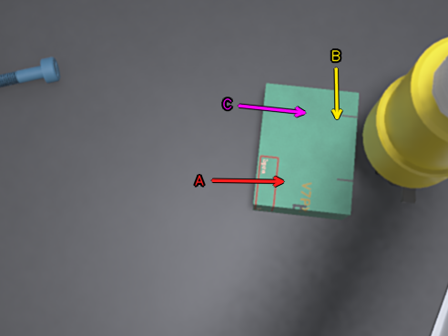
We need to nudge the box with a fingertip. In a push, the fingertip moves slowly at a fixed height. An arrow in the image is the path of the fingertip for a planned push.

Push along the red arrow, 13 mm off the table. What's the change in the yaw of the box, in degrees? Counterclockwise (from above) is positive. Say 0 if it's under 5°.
9
